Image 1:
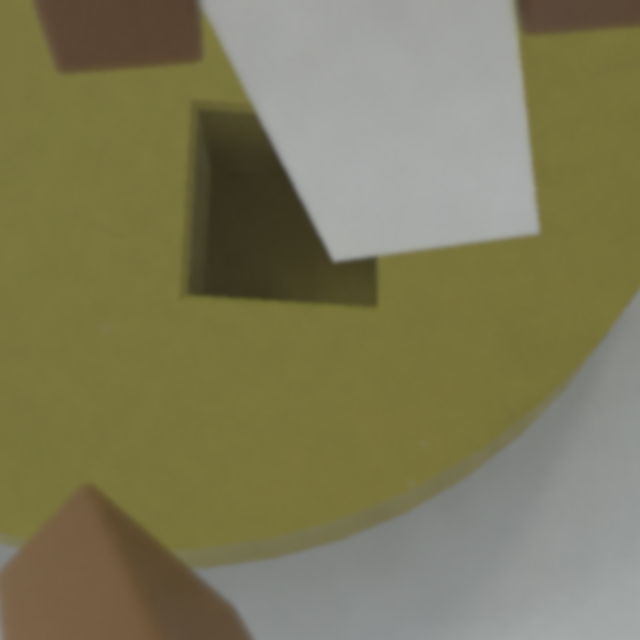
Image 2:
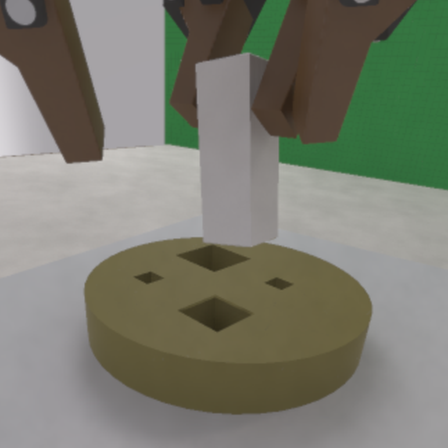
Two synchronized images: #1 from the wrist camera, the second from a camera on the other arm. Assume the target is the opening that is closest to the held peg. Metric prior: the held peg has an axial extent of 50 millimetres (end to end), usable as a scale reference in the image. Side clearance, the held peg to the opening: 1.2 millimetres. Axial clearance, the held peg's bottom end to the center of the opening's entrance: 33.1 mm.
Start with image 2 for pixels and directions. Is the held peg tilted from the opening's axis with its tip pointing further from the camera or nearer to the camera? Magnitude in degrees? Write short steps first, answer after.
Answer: If it were straight, the held peg would be seen about 72° from end-on
It's seen about 80° from end-on
Its top leans 80 - 72 = 8° further from the camera, so its tip points nearer to the camera
Final answer: 8° nearer
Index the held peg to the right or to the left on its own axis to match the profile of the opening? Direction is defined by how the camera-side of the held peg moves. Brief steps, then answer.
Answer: Across its tip, its midline runs from (220, 238) to (263, 242)
Matched to the opening, that would run from (222, 238) to (261, 243)
So it's rolled about 9° to the right
Final answer: Left
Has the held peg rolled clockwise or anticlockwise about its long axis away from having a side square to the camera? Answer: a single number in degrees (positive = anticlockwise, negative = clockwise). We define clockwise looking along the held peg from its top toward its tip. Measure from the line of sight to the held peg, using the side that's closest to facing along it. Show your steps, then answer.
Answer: Across its tip, its midline runs from (220, 238) to (263, 242)
Square to the camera, that would run from (215, 241) to (266, 240)
So it's rolled about 32° clockwise
Final answer: -32
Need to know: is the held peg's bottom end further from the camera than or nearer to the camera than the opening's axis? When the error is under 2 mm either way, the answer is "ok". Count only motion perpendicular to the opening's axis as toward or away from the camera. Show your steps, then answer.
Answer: Image 2: tip at (241, 240), opening at (216, 311)
Image 1: tip at (426, 150), opening at (287, 206)
Let g be the gap along the axis, d the offset away from image 2's camera, and s the offset to the right in image 2
s ≈ 6.7 mm
In image 2 it looks 23.3 mm out along the axis: 0.88 g + 0.48 d - 0.01 s = 23.3
In image 1 it looks 3.7 mm out along the axis: 0.3 g + 0.81 d + 0.51 s = 3.7
Solving: g = 33.0 mm, d = -11.9 mm
Final answer: Nearer
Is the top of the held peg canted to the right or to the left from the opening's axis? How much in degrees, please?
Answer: 6° left
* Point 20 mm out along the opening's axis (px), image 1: (281, 138)
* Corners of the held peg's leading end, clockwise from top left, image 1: (321, 72), (512, 43), (533, 230), (339, 256)
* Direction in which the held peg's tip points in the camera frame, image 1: [0.11, 0.10, 0.99]
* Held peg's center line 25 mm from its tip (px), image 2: (239, 158)
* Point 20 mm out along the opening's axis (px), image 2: (219, 263)
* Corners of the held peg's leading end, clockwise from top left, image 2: (205, 243), (233, 235), (275, 238), (250, 247)
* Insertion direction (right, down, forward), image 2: [-0.06, 0.89, 0.45]
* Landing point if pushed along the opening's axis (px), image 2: (232, 329)
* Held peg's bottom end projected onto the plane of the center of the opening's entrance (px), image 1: (408, 259)
